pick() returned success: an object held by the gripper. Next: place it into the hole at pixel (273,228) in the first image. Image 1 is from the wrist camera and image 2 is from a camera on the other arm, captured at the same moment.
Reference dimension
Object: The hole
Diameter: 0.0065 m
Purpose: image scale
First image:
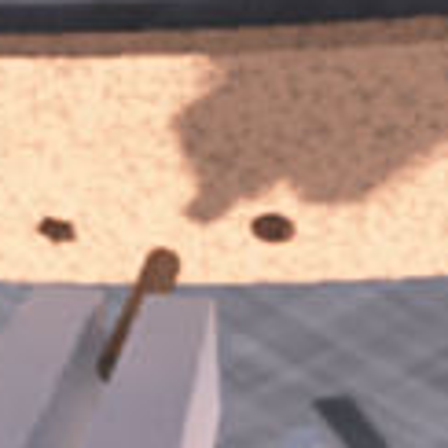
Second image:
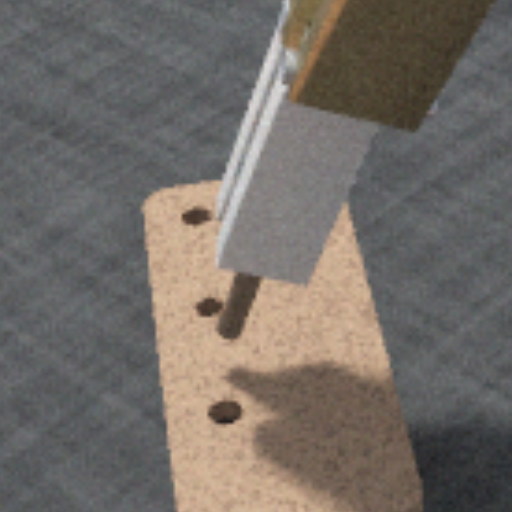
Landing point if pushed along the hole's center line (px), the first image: (173, 217)
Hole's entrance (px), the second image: (225, 412)
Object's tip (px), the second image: (227, 332)
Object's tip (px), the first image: (164, 261)
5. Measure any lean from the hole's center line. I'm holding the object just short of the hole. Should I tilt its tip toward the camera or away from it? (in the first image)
Toward the camera.
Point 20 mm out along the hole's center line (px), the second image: (212, 336)
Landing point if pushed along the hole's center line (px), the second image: (232, 362)
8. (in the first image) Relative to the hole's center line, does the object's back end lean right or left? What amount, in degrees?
4° left
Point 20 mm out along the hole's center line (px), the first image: (257, 341)
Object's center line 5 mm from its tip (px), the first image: (157, 278)
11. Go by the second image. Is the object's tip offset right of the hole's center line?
Yes
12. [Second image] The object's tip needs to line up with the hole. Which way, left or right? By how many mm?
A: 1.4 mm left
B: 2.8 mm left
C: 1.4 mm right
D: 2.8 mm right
B
